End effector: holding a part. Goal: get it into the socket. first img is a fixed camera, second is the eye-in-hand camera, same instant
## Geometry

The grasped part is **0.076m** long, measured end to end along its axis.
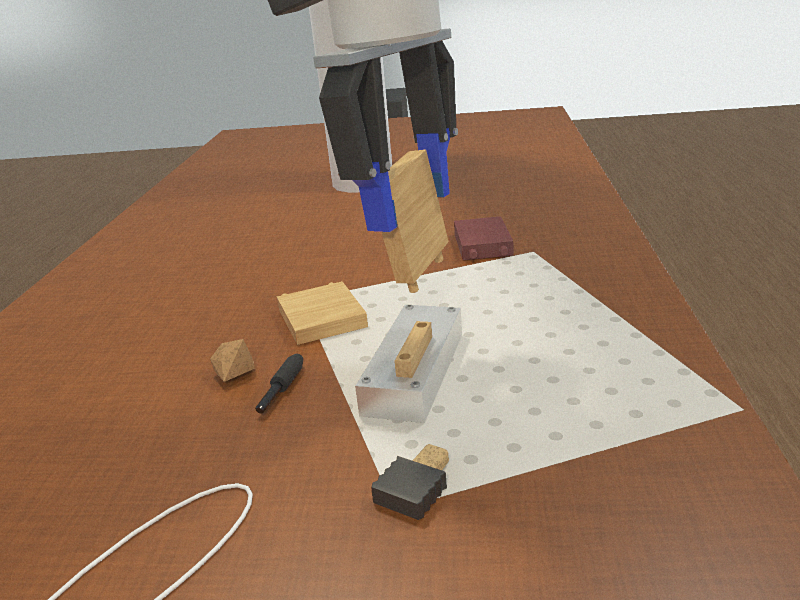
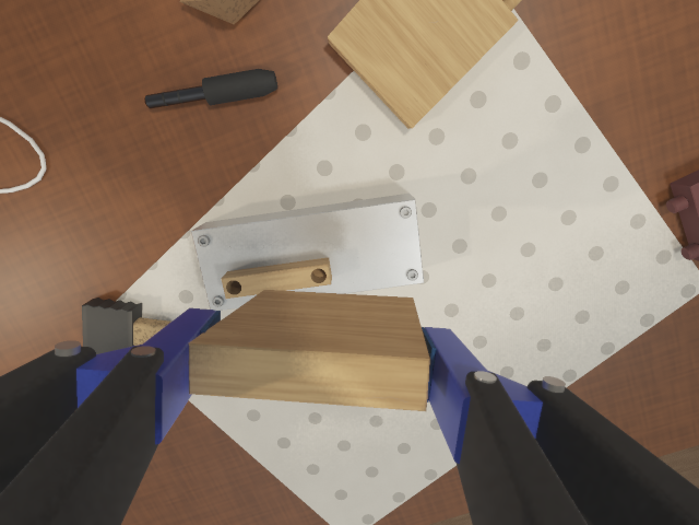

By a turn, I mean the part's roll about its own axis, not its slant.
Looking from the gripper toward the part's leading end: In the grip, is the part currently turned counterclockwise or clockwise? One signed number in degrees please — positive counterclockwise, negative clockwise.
3.3
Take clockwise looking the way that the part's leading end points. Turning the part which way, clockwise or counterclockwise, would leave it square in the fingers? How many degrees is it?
3.3° clockwise
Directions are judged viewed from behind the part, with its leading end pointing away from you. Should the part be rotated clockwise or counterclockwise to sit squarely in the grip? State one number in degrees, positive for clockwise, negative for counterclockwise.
3.3
